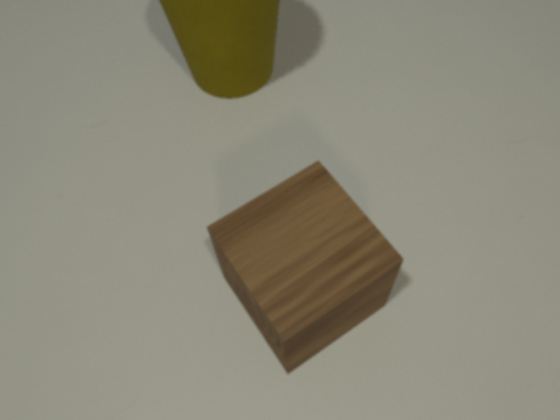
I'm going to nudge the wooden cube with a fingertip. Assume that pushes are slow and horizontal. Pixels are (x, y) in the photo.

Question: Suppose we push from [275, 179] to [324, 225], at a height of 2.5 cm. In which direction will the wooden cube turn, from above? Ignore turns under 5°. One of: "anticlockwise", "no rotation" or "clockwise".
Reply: clockwise
